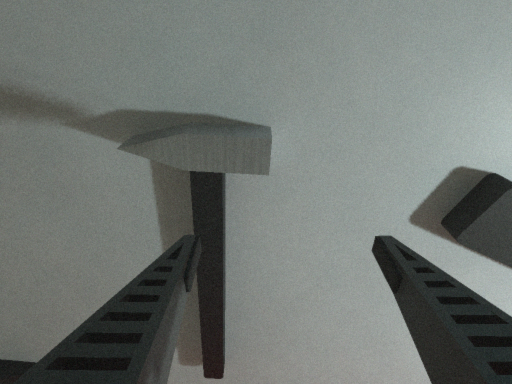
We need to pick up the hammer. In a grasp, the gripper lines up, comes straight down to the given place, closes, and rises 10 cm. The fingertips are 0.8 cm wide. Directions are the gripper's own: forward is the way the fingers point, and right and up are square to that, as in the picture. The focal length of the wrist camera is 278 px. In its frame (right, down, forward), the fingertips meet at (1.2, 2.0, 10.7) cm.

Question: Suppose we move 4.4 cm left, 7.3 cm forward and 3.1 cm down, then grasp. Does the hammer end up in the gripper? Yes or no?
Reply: Yes

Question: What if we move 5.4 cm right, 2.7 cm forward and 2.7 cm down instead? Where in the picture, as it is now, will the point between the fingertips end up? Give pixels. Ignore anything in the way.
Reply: (385, 250)

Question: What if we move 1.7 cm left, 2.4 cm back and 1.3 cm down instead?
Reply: (238, 318)
